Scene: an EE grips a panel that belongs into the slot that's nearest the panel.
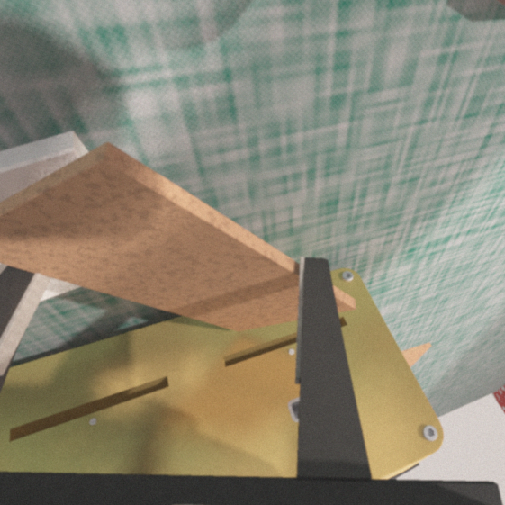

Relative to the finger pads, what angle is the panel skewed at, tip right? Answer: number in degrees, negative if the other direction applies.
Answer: 32
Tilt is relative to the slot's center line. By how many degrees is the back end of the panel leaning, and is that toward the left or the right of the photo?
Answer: 32°, toward the left.
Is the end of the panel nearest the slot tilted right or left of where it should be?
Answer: right
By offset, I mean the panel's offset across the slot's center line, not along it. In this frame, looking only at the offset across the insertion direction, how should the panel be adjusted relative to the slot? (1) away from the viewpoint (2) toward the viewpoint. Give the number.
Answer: 2
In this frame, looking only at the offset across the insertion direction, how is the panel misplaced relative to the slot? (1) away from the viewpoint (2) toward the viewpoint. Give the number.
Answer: 1
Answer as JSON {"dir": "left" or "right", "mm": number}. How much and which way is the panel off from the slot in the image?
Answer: {"dir": "right", "mm": 2}
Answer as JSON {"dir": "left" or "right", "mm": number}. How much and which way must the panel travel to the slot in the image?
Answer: {"dir": "left", "mm": 2}
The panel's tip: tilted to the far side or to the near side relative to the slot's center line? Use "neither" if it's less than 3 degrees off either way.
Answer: far side
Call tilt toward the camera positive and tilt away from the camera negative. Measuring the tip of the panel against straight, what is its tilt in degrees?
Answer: -12°
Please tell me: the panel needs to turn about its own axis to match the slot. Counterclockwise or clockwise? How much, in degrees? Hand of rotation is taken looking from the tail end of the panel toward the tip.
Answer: 22 degrees counterclockwise
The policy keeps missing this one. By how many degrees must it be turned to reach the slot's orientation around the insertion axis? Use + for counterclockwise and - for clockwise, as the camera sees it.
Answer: 22°
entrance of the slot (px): x=287, y=340
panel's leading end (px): x=292, y=316
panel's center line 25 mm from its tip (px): x=246, y=297
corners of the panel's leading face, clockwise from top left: x=238, y=322, x=355, y=299, x=356, y=309, x=238, y=331
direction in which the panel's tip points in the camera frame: [0.48, 0.35, 0.80]
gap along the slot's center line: 16 mm
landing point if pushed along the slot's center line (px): x=292, y=336
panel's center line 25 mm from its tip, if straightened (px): x=292, y=276
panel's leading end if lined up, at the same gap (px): x=286, y=321
